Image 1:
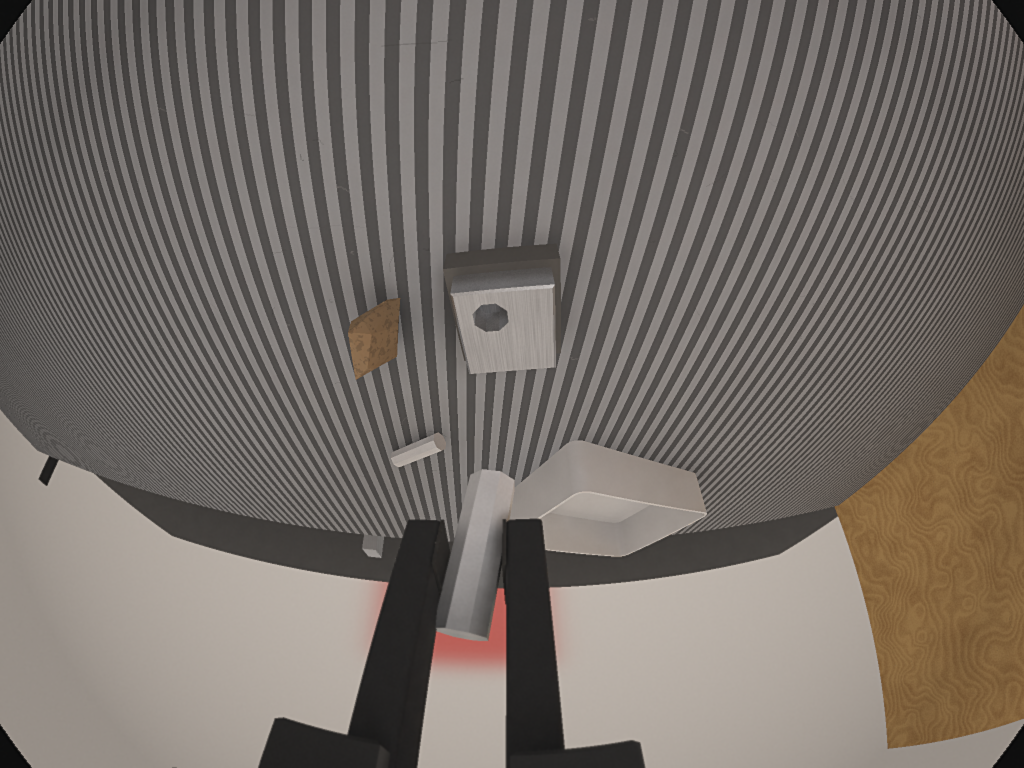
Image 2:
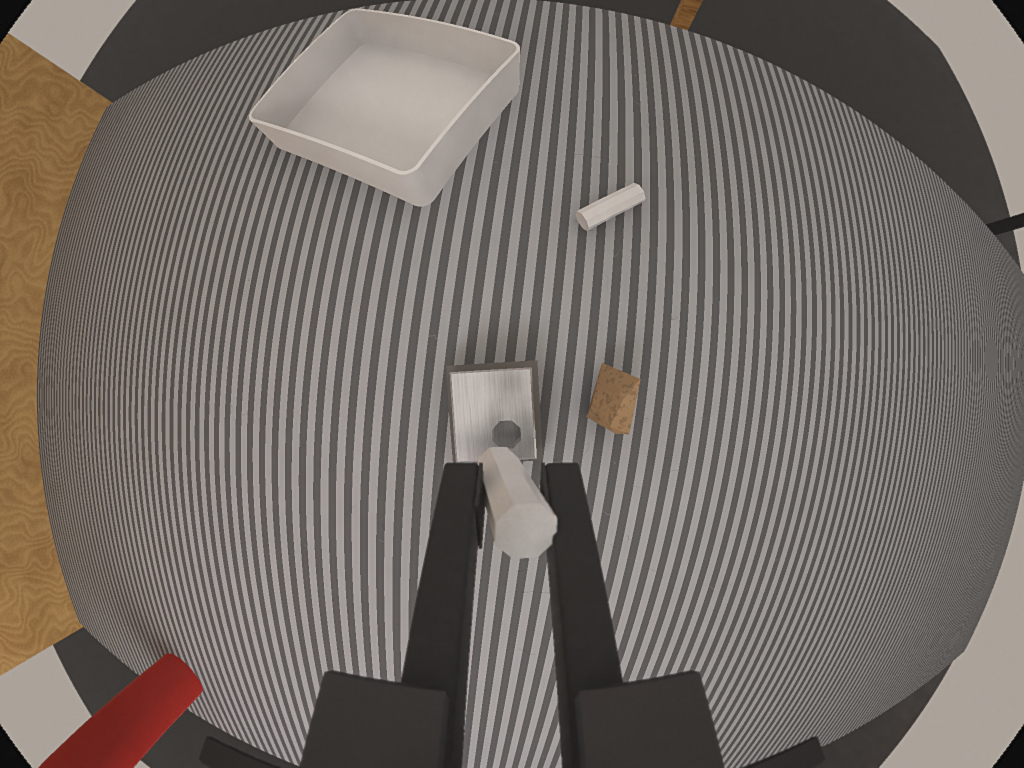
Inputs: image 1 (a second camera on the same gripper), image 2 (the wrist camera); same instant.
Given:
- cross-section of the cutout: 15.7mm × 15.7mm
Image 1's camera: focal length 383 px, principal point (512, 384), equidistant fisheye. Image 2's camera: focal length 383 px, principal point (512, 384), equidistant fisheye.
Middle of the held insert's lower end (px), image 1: (492, 482)
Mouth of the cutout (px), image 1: (490, 318)
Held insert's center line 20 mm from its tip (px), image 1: (480, 539)
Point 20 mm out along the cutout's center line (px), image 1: (489, 347)
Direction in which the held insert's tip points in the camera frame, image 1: [0.14, -0.68, 0.72]
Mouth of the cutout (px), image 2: (506, 434)
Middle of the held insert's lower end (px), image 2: (498, 466)
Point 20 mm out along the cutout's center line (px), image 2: (505, 440)
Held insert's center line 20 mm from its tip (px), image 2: (506, 487)
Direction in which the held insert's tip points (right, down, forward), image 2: [-0.16, -0.10, 0.98]
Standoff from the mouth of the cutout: 81 mm
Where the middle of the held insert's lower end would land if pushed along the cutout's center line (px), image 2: (503, 432)
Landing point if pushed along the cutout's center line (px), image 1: (494, 319)

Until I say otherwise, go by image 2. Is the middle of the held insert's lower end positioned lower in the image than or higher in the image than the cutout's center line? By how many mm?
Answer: Higher, 1 mm

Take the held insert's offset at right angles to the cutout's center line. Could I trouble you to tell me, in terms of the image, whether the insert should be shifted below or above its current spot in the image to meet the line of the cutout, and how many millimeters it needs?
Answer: Below, 1 mm

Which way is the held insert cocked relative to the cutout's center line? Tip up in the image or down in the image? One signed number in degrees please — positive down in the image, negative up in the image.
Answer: -5

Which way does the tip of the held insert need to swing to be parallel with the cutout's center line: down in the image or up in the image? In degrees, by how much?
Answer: Down, 5°

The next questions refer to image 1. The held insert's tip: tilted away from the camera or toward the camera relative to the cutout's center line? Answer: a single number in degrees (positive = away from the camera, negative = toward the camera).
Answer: 4

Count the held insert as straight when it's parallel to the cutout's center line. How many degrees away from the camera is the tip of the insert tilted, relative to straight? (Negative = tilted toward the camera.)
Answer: 4°
